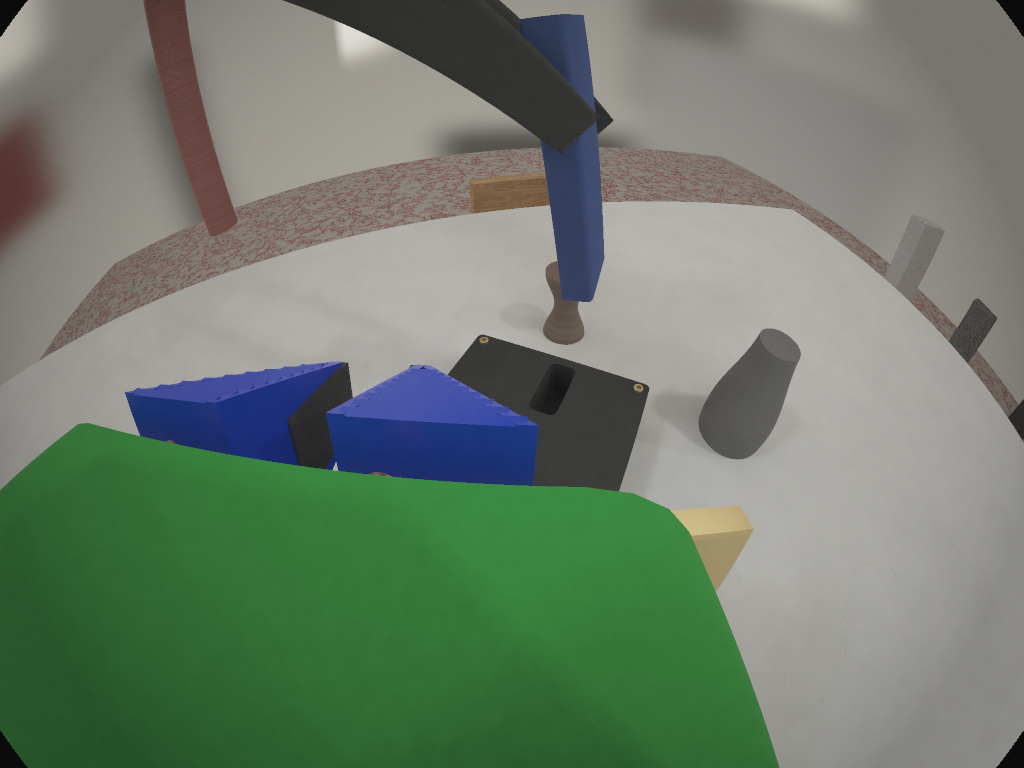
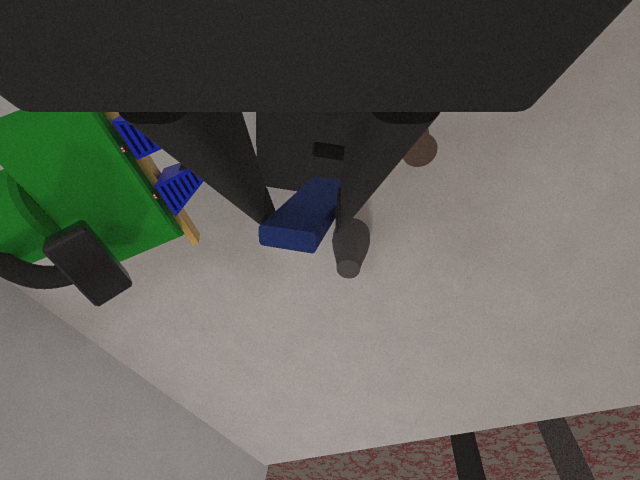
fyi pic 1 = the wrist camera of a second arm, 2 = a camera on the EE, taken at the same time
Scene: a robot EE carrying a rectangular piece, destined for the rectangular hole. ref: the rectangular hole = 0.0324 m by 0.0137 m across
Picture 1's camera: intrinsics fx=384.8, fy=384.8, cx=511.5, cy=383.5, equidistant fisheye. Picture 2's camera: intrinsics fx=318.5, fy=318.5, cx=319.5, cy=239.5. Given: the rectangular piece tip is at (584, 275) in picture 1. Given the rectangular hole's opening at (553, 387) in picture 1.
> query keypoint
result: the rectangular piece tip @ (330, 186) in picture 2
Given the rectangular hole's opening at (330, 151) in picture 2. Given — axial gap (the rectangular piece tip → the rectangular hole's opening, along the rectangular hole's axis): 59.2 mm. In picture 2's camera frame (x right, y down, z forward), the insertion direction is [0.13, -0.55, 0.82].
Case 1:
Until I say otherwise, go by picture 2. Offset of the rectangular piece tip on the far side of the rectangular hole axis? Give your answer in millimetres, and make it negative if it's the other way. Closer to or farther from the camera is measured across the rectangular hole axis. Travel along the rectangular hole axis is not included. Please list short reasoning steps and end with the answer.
Picture 2: tip at (330, 186), rectangular hole at (330, 151)
Picture 1: tip at (584, 275), rectangular hole at (553, 387)
Let g be the gap along the axis, d the offset away from picture 2's camera, and s the offset to the right in picture 2
s ≈ 8.5 mm
In picture 2 it looks 23.7 mm out along the axis: 0.33 g + 0.94 d - 0.04 s = 23.7
In picture 1 it looks 43.9 mm out along the axis: 0.67 g - 0.32 d + 0.67 s = 43.9
Solving: g = 59.3 mm, d = 4.8 mm
=> 4.8

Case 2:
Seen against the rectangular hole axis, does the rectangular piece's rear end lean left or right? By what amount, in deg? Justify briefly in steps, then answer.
Tip at (330, 186)
50 mm back along its center line: (311, 209)
If it were straight, that would be at (322, 219)
The difference has a component of 13.0 px left
At about 1.61 px/mm, that's 13.0 / 1.61 = 8.1 mm
Its rear end leans asin(8.1 / 50) = 9° that way, so its tip points right
=> left, 9 degrees

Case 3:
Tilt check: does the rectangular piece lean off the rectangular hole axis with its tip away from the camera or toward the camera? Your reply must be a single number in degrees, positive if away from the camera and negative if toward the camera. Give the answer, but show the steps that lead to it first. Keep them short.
Tip at (330, 186)
50 mm back along its center line: (311, 209)
If it were straight, that would be at (322, 219)
The difference has a component of 6.1 px toward the camera
At about 1.4 px/mm, that's 6.1 / 1.4 = 4.4 mm
Its rear end leans asin(4.4 / 50) = 5° that way, so its tip points away from the camera
=> 5

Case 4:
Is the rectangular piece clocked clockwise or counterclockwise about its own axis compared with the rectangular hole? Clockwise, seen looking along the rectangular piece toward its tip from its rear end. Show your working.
Across its tip, its midline runs from (311, 184) to (350, 188)
Matched to the rectangular hole, that would run from (311, 182) to (350, 190)
So it's rolled about 5° counterclockwise
=> counterclockwise

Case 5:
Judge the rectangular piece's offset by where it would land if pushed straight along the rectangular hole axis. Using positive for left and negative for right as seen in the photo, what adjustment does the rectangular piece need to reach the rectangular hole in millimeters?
+8.5 mm

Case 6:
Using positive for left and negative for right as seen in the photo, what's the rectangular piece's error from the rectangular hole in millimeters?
-8.5 mm
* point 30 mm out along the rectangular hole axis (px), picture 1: (557, 340)
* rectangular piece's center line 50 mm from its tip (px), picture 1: (573, 152)
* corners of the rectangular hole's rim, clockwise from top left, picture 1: (551, 362), (577, 369), (554, 416), (526, 407)
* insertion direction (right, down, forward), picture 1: [0.01, 0.68, 0.74]
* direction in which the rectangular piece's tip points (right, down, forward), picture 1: [0.18, 0.60, 0.78]
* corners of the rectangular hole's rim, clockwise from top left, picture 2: (313, 141), (349, 146), (346, 161), (311, 156)
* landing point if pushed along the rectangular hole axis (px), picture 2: (337, 159)
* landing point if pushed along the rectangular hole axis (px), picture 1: (570, 381)

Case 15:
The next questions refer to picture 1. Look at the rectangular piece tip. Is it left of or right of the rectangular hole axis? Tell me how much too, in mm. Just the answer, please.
right, 8.1 mm

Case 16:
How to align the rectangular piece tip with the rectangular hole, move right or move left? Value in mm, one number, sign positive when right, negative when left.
-8.1
